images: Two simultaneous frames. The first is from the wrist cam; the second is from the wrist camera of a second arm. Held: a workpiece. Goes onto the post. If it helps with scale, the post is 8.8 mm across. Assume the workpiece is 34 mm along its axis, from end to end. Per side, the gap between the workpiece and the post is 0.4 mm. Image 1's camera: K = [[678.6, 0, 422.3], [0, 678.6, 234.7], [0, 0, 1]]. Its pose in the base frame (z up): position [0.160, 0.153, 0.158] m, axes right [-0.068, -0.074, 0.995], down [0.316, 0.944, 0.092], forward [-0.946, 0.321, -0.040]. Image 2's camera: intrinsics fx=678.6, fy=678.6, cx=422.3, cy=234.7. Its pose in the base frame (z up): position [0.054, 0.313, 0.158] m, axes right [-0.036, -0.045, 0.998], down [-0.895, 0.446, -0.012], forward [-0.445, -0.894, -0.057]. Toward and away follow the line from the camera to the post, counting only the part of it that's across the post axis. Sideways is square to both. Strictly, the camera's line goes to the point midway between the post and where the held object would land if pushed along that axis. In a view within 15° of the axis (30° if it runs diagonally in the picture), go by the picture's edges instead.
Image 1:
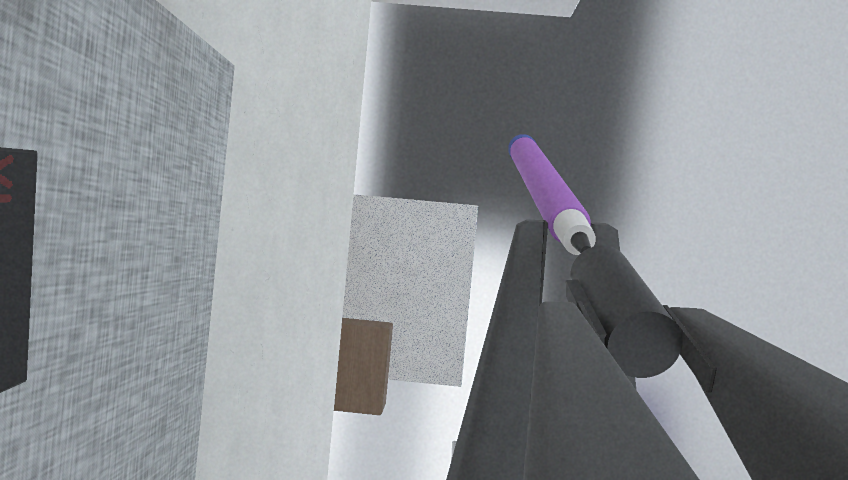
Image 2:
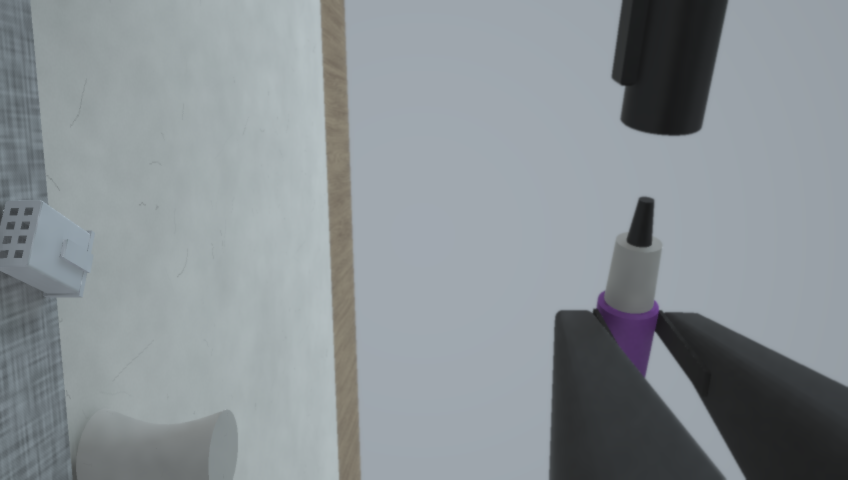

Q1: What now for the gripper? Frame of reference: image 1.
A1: It's lined up and straight, so slide it straight on.
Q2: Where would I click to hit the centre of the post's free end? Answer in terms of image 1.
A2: (586, 251)
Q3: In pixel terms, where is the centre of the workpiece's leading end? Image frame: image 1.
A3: (599, 272)
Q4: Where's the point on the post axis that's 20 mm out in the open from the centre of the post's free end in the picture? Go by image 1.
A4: (606, 284)
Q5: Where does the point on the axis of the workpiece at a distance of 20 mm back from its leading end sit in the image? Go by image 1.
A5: (623, 311)
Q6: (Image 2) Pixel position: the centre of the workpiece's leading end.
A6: (660, 124)
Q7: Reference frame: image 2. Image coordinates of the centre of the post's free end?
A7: (646, 199)
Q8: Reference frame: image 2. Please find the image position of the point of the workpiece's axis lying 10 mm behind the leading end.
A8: (671, 61)
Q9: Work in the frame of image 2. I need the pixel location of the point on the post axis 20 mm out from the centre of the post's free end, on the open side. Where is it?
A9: (667, 83)
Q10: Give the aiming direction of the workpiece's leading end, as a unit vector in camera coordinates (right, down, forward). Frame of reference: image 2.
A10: [-0.02, 0.89, 0.45]
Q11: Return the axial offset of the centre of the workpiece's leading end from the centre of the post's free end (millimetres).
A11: 13.3
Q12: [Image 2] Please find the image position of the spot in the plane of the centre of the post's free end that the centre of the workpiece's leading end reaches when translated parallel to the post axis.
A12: (646, 199)
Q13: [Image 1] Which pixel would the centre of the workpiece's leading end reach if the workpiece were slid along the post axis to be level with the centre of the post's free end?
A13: (586, 251)
